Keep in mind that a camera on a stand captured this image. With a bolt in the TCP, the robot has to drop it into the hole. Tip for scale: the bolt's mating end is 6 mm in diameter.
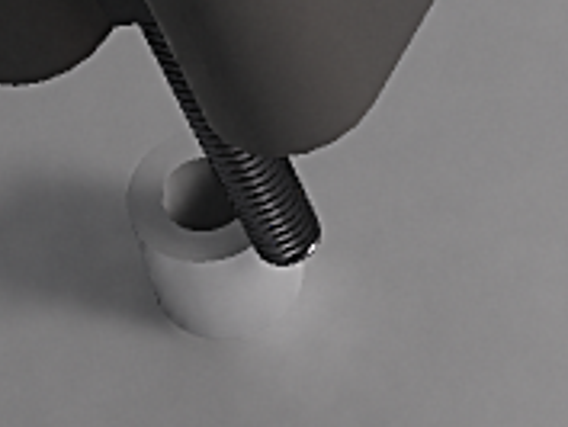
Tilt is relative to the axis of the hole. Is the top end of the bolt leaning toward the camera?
No

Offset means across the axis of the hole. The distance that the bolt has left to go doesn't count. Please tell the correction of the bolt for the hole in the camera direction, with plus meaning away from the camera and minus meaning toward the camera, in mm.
+6.9 mm

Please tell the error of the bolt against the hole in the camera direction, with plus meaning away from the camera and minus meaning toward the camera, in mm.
-6.9 mm

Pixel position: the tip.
(288, 239)

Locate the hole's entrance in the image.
(205, 193)

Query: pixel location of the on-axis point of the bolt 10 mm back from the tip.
(253, 169)

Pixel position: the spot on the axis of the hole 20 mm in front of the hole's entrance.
(167, 61)

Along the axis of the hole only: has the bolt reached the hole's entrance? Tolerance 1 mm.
yes

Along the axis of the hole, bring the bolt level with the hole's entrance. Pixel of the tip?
(289, 243)

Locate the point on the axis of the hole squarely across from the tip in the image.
(204, 189)
